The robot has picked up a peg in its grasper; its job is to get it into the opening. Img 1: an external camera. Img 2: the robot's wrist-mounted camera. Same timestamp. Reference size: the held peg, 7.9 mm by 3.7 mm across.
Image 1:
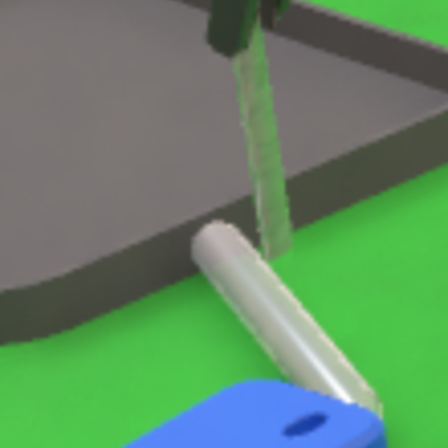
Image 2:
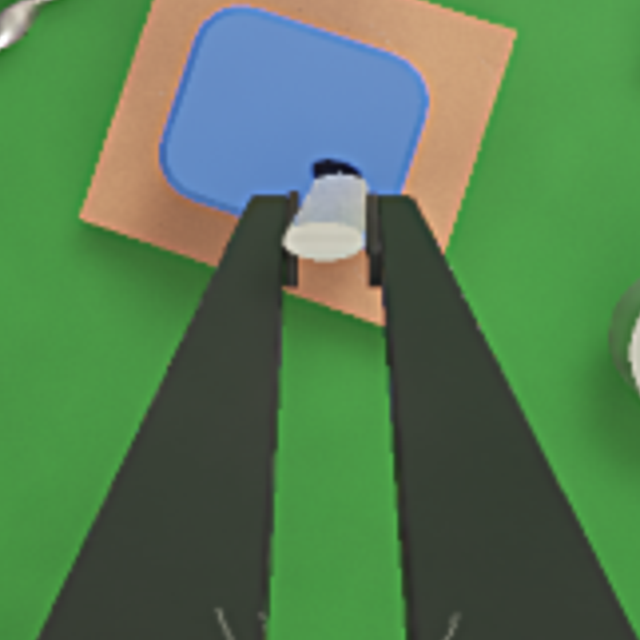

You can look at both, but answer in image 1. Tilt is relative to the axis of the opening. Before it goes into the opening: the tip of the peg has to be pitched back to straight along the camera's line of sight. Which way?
Toward the lens

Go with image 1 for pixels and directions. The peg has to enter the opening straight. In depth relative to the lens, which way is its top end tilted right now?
Toward the lens

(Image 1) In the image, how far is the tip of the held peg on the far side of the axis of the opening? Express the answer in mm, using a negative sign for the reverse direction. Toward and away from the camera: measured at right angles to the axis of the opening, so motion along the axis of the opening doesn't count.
0.1

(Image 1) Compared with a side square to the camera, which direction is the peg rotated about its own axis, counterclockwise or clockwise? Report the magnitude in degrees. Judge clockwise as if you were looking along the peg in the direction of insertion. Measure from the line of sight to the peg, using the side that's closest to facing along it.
Unclear from this view: probably between 55° clockwise and 17° clockwise. A closer look or another angle would help.

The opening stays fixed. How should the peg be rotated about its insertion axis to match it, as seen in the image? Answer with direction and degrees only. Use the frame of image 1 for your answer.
clockwise 19 degrees

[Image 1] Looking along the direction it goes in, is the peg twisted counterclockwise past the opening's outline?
Yes.
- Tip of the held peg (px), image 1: (278, 249)
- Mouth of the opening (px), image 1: (305, 424)
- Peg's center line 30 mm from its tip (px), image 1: (251, 74)
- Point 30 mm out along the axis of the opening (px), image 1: (278, 257)
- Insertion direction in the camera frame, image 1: [0.04, 0.83, 0.55]
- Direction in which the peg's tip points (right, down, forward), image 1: [0.03, 0.81, 0.58]
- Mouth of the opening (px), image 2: (337, 176)
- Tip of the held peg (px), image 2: (340, 186)
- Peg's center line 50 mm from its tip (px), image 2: (330, 220)
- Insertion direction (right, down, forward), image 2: [0.08, 0.08, 0.99]
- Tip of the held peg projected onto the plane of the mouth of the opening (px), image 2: (338, 177)
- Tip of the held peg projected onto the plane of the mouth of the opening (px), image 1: (306, 423)
